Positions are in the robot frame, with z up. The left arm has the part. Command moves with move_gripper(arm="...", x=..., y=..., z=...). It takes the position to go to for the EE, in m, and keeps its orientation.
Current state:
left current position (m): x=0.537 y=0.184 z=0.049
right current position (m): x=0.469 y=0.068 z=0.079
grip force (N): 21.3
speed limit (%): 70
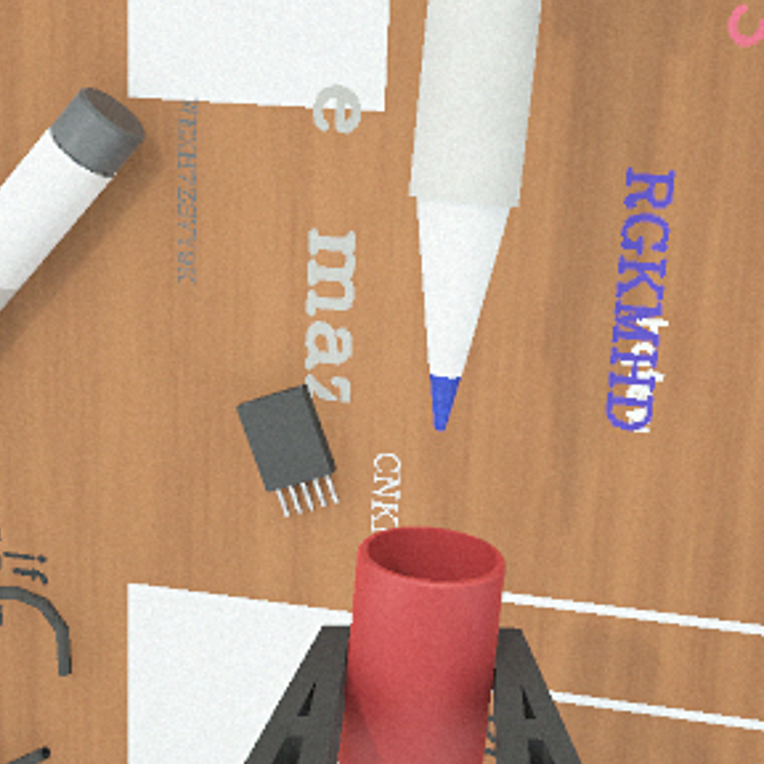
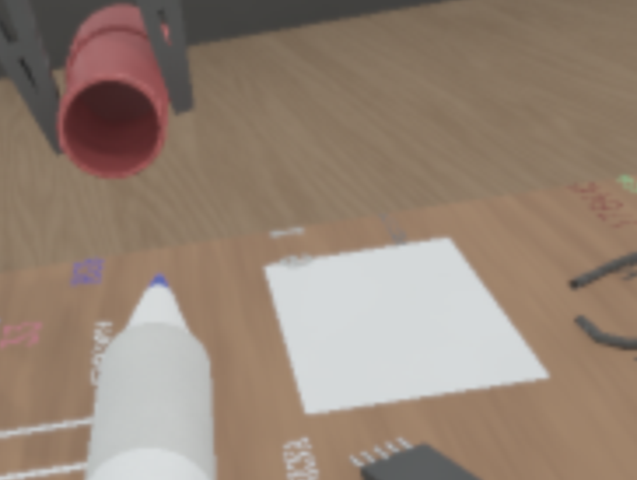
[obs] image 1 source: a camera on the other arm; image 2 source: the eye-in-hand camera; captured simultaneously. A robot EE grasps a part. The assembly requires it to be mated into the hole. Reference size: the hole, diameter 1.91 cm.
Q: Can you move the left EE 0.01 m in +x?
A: move_gripper(arm="left", x=0.547, y=0.184, z=0.049)

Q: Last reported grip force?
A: 21.3 N
